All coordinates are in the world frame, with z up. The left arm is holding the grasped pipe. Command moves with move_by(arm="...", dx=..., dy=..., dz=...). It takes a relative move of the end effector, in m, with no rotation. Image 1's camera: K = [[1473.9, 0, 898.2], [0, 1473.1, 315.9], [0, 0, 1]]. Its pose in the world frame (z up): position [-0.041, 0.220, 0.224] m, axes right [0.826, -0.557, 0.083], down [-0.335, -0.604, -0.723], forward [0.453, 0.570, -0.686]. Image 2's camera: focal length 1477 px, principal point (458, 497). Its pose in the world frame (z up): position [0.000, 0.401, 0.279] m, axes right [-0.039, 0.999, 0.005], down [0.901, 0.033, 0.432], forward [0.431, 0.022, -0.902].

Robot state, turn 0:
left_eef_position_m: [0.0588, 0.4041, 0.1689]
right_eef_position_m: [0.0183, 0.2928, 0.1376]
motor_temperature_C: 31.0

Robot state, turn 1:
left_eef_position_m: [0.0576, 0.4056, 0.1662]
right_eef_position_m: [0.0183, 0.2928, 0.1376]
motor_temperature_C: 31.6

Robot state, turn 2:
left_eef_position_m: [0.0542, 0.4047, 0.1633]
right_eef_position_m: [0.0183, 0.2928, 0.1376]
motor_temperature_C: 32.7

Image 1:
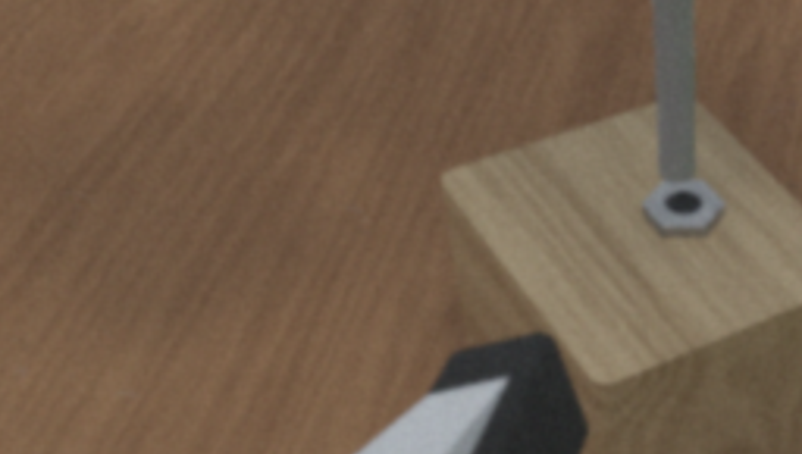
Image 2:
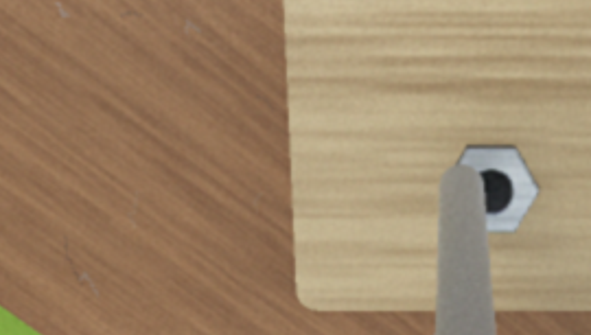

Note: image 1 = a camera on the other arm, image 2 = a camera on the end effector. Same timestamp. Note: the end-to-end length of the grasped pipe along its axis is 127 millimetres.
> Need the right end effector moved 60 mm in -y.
move_by(arm="right", dx=0.0000, dy=-0.0600, dz=0.0000)
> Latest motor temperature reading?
32.7 C
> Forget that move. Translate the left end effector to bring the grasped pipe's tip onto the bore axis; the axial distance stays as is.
move_by(arm="left", dx=0.0036, dy=0.0049, dz=0.0000)
